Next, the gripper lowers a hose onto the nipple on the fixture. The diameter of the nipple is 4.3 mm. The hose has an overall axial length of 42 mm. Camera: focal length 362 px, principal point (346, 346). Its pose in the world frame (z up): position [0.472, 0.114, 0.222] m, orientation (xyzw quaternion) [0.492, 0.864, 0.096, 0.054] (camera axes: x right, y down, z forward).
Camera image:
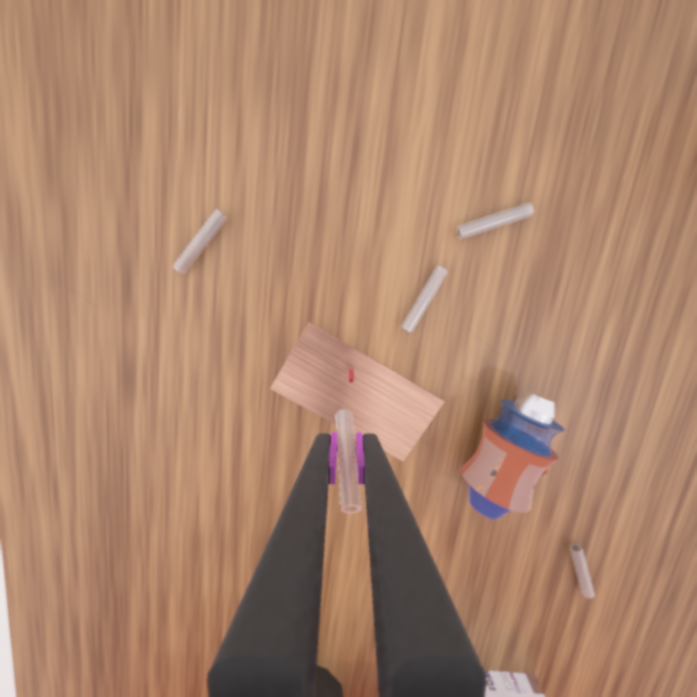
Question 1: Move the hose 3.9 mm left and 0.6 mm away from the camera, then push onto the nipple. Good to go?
No. That move goes the wrong way. Tilt the hose's back end 4° left and 31° towards the camera, pivoting on its leading end. Shift the hose 3.9 mm right and 0.6 mm away from the camera. Then push it straight on.
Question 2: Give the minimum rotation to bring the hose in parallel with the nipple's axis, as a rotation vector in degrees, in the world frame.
[19, -25, 0]
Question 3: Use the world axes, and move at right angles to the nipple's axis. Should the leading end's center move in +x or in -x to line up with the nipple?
-x
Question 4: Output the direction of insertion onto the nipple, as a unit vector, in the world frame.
[0.00, 0.00, -1.00]
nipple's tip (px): (351, 380)
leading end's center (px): (344, 414)
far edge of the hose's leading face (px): (343, 419)
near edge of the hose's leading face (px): (344, 409)
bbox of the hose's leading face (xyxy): [335, 409, 352, 419]
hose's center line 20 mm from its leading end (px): (347, 454)
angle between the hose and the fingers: 31°
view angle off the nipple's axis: 18°
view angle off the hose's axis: 54°
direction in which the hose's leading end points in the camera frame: [-0.07, -0.69, 0.72]
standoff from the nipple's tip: 50.5 mm
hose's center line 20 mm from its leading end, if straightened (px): (343, 434)
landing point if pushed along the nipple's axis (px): (344, 379)
